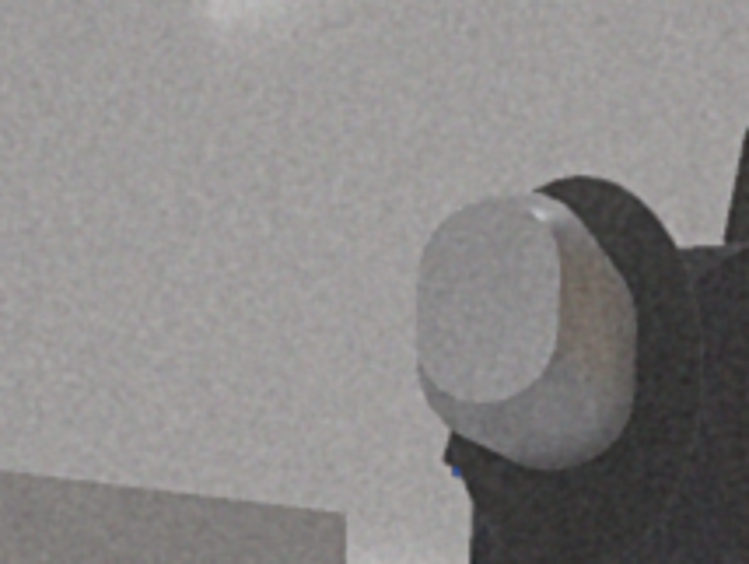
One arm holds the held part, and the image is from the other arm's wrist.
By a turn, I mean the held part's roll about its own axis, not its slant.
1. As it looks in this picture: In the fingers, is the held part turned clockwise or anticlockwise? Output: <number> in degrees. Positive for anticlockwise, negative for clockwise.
+11
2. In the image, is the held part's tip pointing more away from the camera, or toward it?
toward
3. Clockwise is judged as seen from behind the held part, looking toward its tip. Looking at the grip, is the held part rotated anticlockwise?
no
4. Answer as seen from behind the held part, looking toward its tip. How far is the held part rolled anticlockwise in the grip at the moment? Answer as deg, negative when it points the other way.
-11
